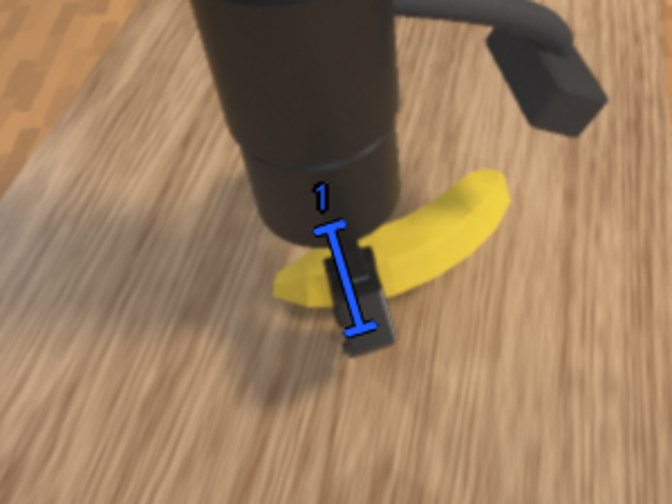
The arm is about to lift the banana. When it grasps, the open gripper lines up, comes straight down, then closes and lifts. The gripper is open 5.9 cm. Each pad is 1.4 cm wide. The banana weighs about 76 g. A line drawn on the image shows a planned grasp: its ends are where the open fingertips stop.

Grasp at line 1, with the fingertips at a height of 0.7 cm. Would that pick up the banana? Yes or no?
Yes
